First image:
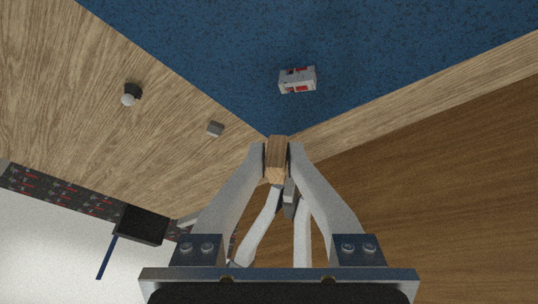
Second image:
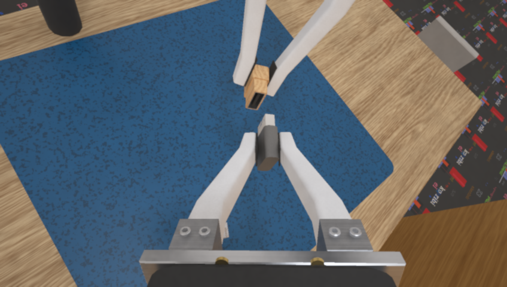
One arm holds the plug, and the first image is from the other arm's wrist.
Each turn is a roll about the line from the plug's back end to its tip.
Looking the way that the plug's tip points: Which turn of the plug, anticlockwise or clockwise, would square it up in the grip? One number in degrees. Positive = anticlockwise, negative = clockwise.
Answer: +17
